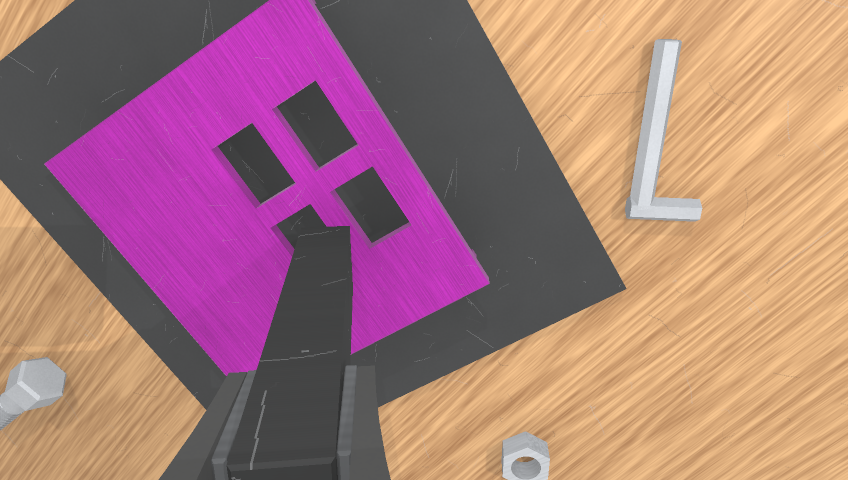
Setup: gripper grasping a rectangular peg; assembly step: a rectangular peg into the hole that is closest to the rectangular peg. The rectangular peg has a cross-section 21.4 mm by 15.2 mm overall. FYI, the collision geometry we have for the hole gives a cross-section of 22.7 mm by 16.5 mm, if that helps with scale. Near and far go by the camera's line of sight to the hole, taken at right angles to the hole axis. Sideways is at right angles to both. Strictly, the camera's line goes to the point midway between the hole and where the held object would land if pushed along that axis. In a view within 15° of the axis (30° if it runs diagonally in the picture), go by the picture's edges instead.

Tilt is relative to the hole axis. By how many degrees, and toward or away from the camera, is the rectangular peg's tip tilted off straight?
8.3 degrees, away from the camera.

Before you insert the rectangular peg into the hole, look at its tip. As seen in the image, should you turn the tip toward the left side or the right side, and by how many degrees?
The right side, 6.6 degrees

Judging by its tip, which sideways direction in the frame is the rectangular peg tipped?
Left

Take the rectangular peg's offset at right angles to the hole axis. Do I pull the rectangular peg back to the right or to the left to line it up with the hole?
left

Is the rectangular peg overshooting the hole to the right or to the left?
right

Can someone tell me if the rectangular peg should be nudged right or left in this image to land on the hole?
It should be nudged left.

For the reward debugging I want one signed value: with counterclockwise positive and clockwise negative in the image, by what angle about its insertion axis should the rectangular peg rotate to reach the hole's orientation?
31.6°

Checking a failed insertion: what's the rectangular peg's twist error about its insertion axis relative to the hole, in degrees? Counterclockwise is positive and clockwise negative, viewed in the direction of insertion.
-31.6°

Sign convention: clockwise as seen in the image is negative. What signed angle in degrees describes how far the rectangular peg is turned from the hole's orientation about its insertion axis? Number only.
-31.6
